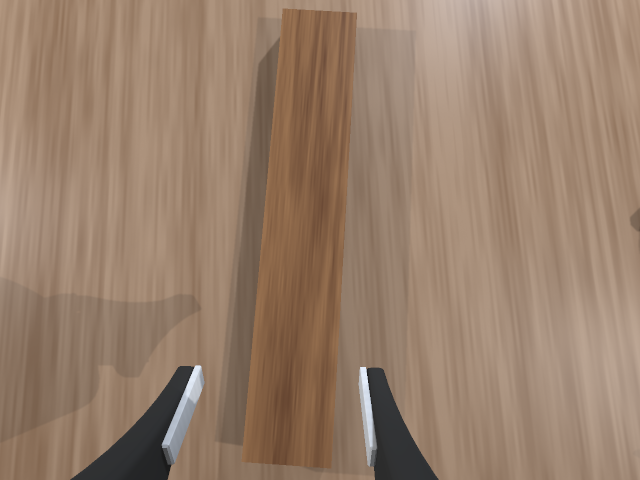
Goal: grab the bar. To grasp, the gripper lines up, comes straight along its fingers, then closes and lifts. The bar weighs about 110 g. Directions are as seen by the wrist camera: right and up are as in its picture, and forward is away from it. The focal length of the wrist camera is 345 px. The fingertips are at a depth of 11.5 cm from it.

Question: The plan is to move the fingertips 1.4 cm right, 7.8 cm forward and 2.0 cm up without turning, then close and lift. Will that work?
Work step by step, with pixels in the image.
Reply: Open fingertips: [275, 283] and [368, 284]
Their height above the table: 0.5 cm
Way in: a finger hits the bar at [269, 307].
Answer: No.

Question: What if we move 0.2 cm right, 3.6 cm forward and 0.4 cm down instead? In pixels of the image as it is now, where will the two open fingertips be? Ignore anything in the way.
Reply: [234, 351] and [353, 352]

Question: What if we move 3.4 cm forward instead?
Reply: [229, 343] and [350, 344]

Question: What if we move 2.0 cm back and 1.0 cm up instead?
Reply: [179, 365] and [367, 367]

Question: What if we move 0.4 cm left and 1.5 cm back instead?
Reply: [172, 393] and [351, 394]

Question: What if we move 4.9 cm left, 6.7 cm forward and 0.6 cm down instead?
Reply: [154, 334] and [252, 335]

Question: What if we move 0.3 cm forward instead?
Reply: [206, 370] and [358, 371]

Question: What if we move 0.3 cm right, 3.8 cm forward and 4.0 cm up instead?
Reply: [239, 249] and [357, 250]
